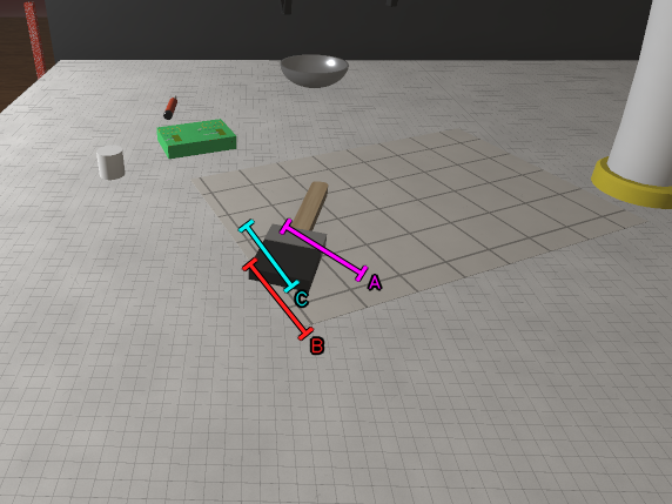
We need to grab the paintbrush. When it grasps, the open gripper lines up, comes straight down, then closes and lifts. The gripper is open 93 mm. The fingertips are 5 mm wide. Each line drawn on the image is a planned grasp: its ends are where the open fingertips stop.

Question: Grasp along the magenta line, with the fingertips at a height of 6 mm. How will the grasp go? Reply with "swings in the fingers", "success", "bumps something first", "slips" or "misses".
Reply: success
